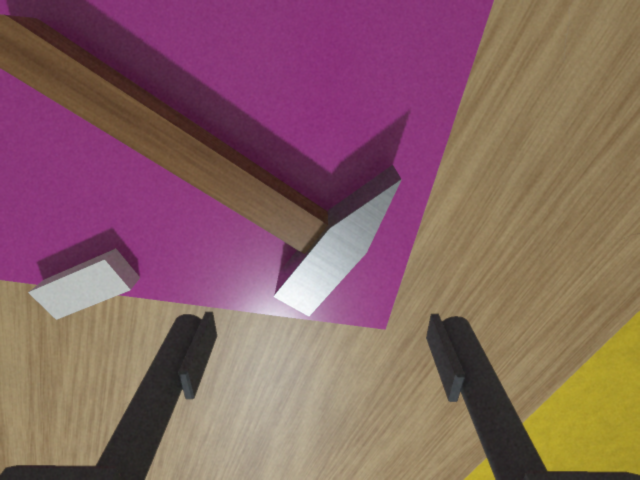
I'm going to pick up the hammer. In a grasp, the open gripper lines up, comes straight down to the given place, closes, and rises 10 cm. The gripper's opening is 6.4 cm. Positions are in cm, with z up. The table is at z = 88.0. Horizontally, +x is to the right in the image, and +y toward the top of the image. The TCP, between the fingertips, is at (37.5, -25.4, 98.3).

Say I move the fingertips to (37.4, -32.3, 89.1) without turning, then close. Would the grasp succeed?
No.

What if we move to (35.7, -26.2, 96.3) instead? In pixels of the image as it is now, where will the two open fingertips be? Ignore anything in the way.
(184, 300) and (361, 302)

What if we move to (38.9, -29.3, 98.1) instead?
(272, 402) and (450, 403)

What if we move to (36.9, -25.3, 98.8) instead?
(191, 331) and (415, 333)

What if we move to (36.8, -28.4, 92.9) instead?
(240, 292) and (375, 293)
